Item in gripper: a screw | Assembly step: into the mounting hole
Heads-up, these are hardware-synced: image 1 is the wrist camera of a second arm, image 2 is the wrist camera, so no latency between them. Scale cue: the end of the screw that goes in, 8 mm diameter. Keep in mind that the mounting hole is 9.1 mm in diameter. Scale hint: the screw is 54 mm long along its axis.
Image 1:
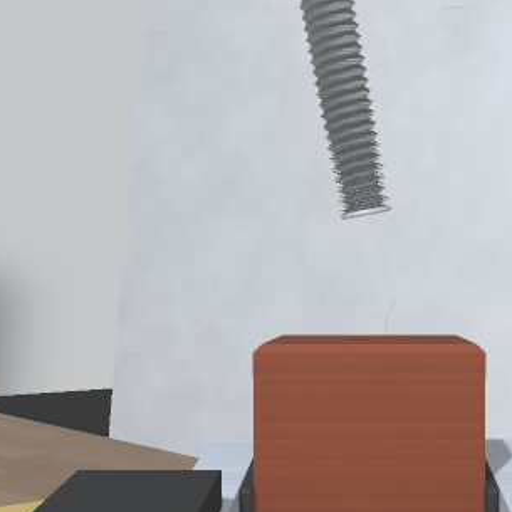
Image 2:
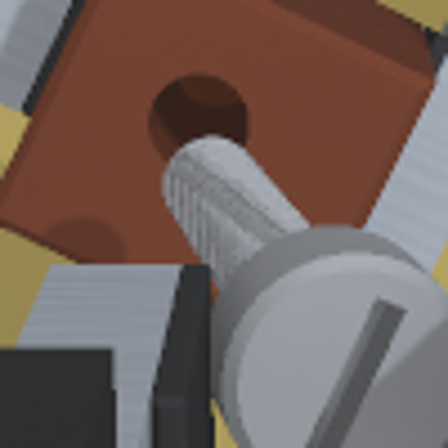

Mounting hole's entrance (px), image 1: (382, 339)
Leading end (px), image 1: (366, 215)
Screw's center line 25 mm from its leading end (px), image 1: (334, 42)
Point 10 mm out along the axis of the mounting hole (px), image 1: (382, 272)
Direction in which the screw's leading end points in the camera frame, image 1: [0.19, 0.97, 0.14]
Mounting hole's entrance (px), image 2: (198, 124)
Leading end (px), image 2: (210, 182)
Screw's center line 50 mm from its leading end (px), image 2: (338, 362)
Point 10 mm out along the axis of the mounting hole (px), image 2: (192, 146)
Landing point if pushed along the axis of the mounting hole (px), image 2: (221, 137)
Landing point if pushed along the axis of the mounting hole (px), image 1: (366, 339)
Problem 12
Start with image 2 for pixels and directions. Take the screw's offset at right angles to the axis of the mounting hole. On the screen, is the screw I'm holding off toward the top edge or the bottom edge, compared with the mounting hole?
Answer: bottom
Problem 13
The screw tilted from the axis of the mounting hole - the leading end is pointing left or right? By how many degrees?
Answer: Left, 12 degrees
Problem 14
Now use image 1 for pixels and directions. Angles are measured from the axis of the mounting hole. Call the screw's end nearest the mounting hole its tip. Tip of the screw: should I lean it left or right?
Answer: Left.
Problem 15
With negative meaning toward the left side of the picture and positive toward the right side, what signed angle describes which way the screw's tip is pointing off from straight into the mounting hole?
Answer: +11°
